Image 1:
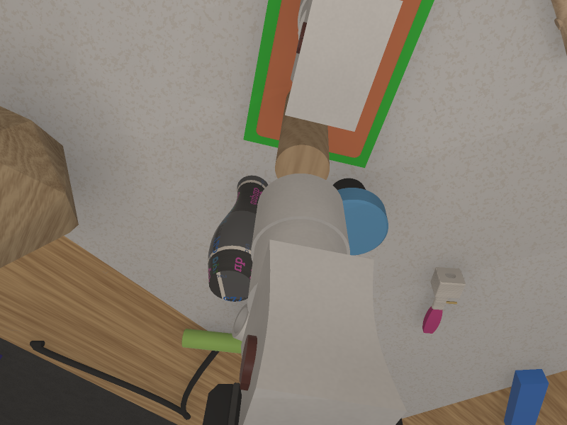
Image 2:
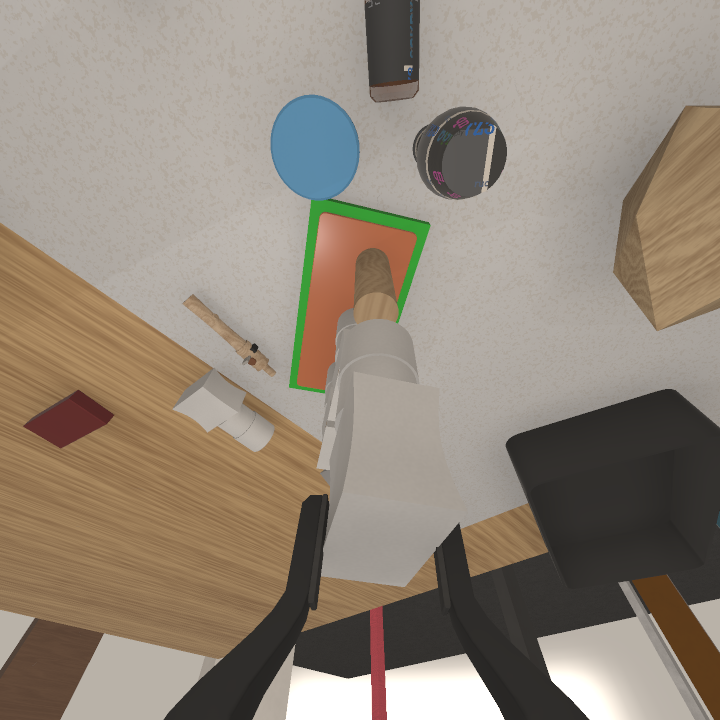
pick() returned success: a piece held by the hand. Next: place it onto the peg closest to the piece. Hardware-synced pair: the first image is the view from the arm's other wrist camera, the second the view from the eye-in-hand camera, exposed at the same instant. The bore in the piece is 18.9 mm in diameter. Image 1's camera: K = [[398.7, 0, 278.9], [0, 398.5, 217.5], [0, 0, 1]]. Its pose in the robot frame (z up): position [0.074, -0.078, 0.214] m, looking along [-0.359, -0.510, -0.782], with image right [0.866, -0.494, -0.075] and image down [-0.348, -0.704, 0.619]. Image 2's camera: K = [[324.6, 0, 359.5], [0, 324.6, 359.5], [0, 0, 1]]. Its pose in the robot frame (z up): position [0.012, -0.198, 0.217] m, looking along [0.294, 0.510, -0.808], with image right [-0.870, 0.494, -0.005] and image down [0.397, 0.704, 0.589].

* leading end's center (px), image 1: x=300, y=209
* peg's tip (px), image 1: x=302, y=169
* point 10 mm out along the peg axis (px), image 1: x=301, y=185
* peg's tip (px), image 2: x=375, y=313
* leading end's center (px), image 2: x=377, y=349
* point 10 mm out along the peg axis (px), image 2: x=376, y=325
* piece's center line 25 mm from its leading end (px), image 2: x=378, y=398
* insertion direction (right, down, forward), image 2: [0.00, -0.59, 0.81]
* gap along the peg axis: 24.5 mm
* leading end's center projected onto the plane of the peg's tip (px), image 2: x=375, y=316
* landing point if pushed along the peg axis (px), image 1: x=302, y=166

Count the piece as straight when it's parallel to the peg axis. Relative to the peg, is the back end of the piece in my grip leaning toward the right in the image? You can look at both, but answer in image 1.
Yes

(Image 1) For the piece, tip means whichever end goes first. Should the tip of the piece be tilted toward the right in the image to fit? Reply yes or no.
yes

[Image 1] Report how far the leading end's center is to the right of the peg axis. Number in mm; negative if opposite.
0.1

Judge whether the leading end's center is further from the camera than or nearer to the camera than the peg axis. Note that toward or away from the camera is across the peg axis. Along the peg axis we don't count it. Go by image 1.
nearer

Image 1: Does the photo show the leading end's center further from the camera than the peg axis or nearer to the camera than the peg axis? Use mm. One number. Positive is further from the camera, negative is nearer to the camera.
-1.2

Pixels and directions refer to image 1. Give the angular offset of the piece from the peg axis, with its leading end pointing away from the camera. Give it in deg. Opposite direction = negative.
1.2

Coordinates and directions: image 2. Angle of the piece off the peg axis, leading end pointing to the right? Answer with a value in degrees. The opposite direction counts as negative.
2.1

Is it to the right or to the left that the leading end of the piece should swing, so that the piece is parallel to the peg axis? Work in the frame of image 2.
left
